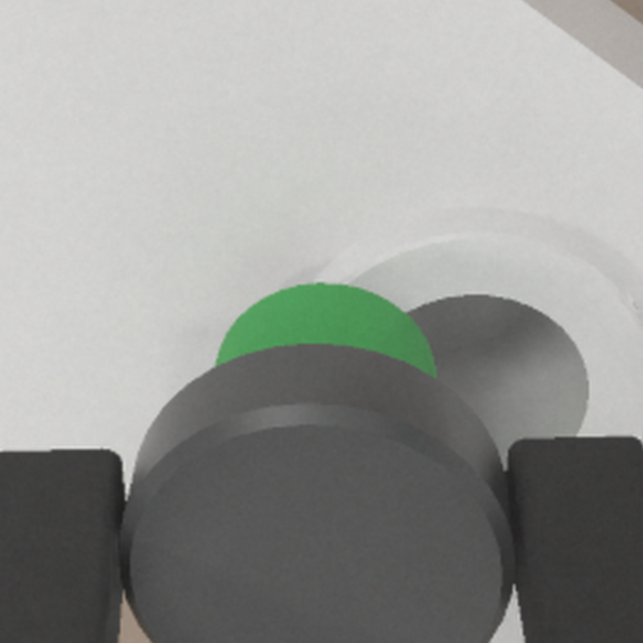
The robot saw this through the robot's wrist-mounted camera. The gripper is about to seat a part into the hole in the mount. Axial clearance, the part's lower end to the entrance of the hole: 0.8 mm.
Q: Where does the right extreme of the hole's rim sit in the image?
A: (588, 384)

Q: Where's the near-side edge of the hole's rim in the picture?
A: (456, 296)

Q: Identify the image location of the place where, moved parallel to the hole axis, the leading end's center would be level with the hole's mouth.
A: (324, 373)

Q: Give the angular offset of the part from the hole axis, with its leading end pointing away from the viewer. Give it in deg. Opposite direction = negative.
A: 0

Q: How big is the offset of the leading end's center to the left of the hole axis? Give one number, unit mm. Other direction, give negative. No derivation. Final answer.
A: 11.6

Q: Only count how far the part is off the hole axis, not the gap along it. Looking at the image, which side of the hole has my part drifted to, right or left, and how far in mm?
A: Left, 11.6 mm

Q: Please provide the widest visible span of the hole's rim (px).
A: 242 px

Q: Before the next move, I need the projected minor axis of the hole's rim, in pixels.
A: 201 px

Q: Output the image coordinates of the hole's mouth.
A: (468, 399)

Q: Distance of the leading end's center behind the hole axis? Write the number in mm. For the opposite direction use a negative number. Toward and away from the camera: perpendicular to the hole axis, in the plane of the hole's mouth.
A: -4.5

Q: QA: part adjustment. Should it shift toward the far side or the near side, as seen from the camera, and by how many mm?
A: Far side, 4.5 mm

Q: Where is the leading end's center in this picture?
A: (325, 378)

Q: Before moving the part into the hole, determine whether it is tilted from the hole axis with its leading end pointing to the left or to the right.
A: right

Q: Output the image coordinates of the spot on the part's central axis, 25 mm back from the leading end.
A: (315, 573)

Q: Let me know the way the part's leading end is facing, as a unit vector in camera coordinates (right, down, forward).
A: [0.06, -0.48, 0.88]

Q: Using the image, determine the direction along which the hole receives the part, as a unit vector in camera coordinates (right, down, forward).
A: [-0.01, -0.46, 0.89]

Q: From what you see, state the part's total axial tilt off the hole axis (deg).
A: 4°
